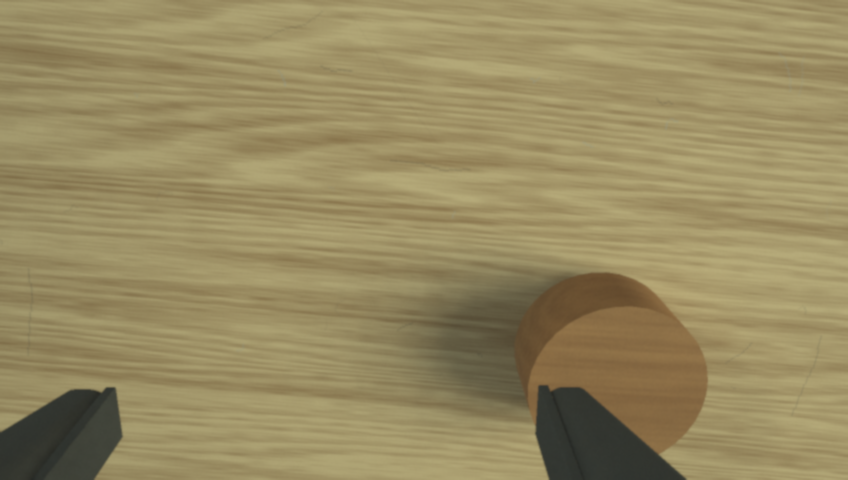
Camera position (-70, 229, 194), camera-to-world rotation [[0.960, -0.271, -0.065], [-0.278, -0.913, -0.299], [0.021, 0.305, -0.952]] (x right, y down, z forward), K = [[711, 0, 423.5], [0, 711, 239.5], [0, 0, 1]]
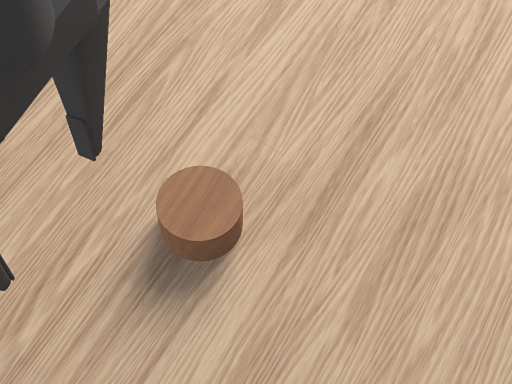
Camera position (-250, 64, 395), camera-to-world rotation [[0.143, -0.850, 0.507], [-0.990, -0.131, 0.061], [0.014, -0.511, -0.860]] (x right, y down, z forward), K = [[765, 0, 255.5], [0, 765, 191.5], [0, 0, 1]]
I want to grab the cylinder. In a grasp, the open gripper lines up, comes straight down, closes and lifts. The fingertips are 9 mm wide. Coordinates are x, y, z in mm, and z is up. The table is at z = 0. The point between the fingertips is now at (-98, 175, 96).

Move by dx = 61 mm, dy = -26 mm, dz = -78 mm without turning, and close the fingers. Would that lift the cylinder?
No.

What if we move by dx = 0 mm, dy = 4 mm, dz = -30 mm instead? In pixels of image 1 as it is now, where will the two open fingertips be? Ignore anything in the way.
(171, 313) and (505, 312)
